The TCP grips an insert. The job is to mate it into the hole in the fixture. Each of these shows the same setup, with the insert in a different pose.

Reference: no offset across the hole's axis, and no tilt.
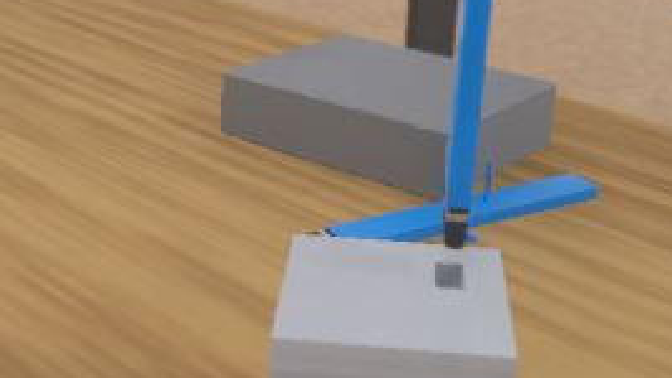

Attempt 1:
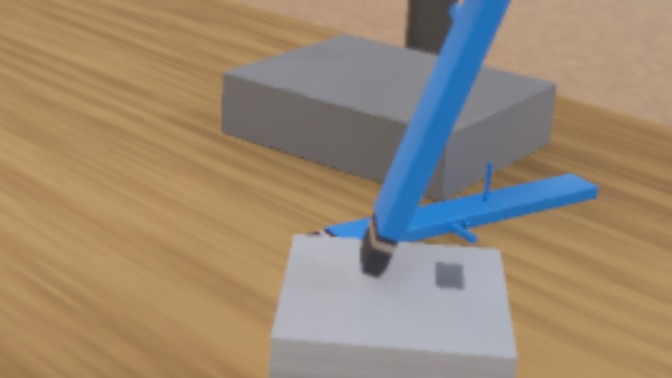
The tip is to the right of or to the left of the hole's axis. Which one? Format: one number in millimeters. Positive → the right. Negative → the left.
-11.7
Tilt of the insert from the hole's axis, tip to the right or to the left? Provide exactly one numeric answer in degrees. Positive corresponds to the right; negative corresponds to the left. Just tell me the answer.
-18
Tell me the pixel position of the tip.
x=368, y=266
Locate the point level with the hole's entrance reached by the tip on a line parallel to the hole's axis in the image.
x=366, y=287
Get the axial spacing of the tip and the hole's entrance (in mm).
3.3

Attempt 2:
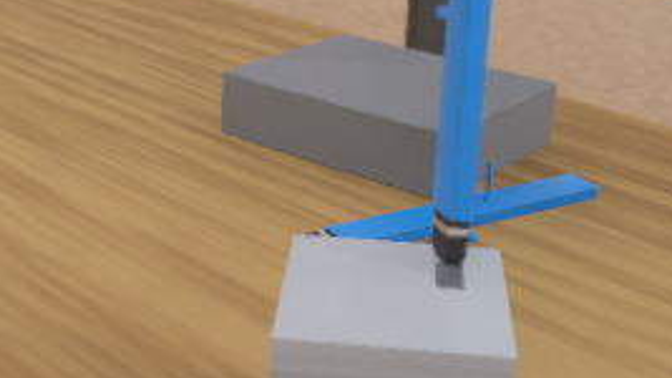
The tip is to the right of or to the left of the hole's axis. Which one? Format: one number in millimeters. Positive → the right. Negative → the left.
-0.5
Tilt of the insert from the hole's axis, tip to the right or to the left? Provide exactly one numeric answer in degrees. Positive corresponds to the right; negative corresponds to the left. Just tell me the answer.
1
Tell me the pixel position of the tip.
x=447, y=260
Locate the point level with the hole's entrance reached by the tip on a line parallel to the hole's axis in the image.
x=447, y=264
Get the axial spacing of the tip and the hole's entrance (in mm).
0.7

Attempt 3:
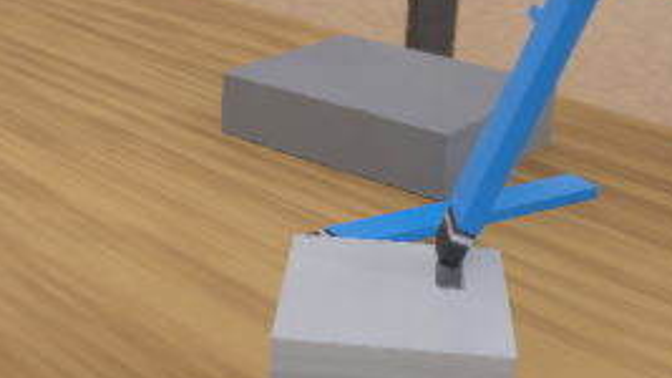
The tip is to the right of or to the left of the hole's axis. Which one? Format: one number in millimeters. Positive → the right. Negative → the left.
-1.1
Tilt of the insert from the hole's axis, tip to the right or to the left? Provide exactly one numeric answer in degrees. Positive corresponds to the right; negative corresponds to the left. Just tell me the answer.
-19
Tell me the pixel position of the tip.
x=444, y=257
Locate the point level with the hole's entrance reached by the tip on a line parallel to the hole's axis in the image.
x=442, y=270
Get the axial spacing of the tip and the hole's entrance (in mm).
2.1

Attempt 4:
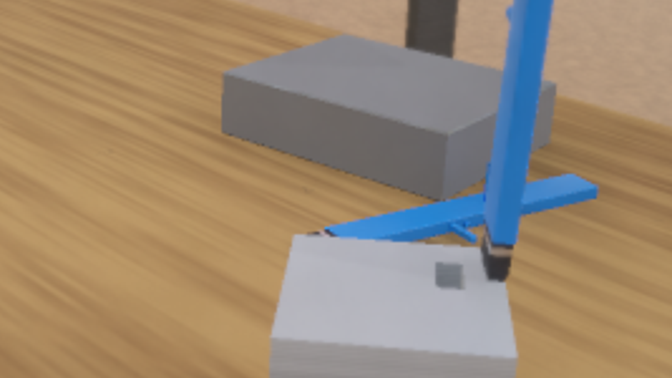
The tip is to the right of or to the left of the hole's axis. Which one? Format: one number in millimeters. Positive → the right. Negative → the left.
6.2
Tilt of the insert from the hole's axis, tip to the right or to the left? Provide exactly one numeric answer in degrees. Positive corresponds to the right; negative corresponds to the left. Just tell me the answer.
-2
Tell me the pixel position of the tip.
x=493, y=272
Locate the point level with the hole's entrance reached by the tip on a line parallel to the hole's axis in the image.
x=492, y=273
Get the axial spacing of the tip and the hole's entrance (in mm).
0.3

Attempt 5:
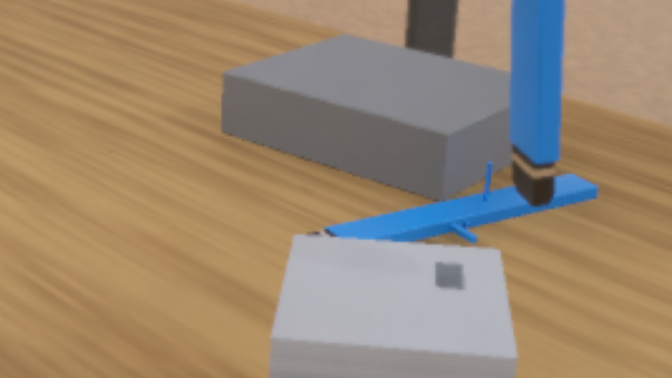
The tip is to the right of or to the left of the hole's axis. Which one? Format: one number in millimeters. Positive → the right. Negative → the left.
10.4
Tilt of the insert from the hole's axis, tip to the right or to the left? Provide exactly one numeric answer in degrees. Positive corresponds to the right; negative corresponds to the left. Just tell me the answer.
5
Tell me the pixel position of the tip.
x=532, y=198
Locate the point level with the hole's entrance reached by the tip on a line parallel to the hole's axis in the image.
x=521, y=287
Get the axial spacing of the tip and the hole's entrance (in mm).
13.9

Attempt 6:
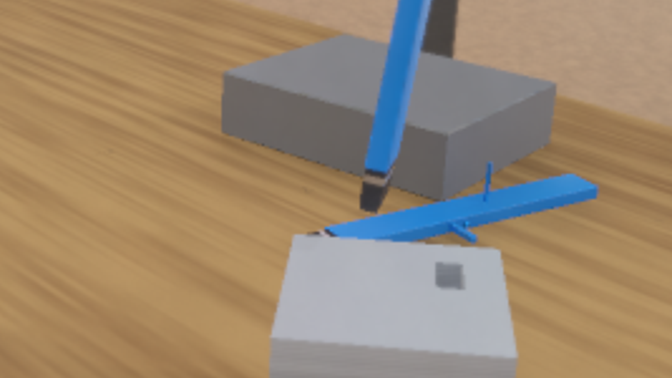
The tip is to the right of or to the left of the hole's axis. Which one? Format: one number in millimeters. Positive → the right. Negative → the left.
-12.2
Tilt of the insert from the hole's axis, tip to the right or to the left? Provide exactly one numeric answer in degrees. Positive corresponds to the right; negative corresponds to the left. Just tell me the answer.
-7
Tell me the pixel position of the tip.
x=371, y=206
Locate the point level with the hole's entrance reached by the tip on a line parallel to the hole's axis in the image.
x=368, y=254
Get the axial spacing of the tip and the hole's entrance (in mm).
8.0

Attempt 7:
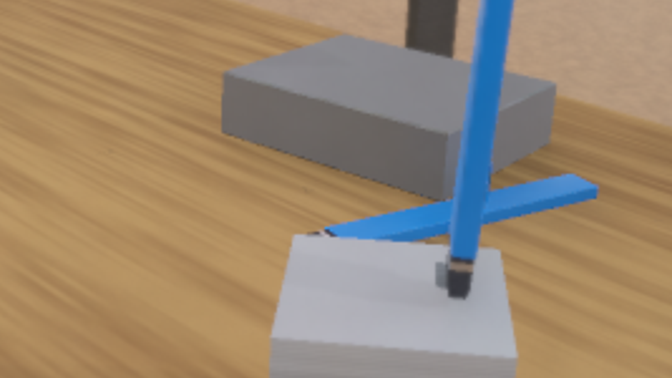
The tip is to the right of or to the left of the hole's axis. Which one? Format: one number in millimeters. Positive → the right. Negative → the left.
1.1
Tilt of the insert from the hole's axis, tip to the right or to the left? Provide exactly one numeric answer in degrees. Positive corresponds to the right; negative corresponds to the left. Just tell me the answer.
-2
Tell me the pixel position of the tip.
x=456, y=289
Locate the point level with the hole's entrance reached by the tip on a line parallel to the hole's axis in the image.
x=455, y=300
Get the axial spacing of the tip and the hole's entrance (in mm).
1.8
